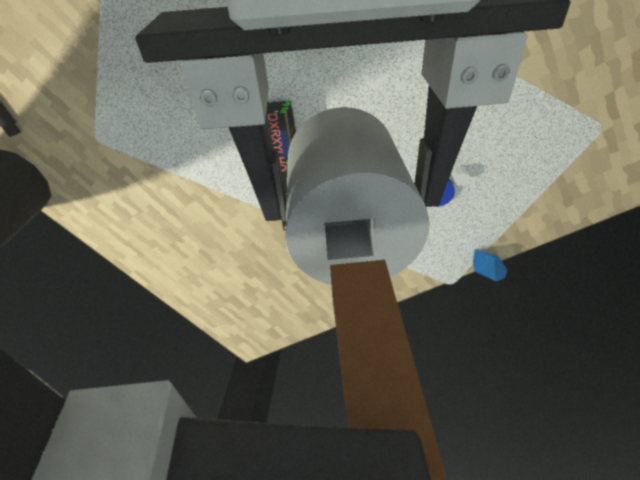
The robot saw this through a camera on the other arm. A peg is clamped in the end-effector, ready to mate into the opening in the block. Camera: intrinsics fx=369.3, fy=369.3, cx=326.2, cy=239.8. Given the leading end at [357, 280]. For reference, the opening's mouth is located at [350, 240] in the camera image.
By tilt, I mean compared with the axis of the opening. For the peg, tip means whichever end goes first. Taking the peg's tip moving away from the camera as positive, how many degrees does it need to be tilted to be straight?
4°

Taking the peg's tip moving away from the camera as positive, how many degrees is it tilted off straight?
-4°

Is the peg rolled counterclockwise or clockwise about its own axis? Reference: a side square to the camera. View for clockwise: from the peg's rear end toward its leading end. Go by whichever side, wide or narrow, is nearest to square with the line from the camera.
clockwise

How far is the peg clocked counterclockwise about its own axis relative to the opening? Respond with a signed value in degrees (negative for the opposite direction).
0

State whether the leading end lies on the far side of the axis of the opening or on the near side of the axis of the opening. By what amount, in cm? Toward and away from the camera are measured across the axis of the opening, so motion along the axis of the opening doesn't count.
0.0 cm

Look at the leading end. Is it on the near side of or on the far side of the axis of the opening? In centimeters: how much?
0.0 cm

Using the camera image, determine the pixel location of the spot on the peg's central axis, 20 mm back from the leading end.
[369, 340]

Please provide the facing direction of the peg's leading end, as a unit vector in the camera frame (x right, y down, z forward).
[-0.08, -0.68, 0.73]

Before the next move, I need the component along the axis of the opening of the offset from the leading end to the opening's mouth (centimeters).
1.8

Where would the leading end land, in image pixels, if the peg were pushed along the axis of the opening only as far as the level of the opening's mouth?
[350, 240]
